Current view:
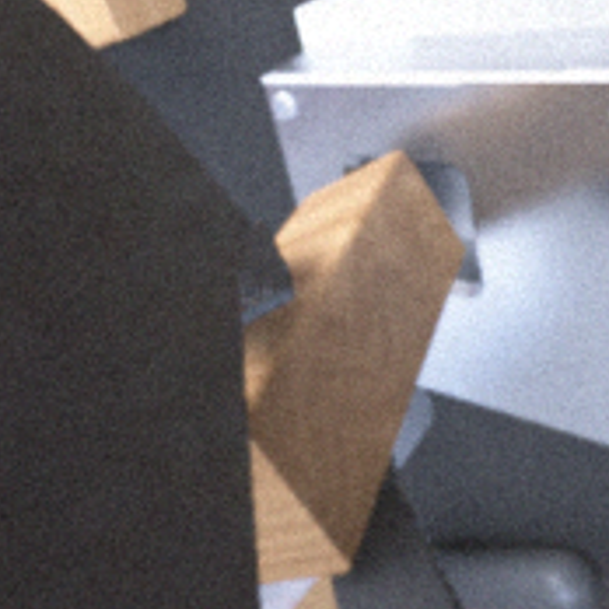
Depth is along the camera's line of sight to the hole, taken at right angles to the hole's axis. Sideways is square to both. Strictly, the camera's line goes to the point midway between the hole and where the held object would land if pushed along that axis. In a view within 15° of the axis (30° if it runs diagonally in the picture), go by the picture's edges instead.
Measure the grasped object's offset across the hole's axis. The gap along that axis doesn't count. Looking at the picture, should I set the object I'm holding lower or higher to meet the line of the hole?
lower
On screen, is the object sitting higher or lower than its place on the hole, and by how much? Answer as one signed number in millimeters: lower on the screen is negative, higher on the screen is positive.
+3.3 mm
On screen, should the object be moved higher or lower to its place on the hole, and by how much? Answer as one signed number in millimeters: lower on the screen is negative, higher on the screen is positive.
-3.3 mm
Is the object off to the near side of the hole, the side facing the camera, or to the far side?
near
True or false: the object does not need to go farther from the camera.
False
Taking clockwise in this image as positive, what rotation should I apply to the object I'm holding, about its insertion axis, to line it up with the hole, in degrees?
+21°
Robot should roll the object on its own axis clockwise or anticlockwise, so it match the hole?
clockwise
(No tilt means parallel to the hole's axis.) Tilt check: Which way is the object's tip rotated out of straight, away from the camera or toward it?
The tip is rotated 18° away from the camera.
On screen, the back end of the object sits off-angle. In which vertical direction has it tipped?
Down
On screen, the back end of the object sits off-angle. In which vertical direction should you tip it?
Up
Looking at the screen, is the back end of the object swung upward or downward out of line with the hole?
downward
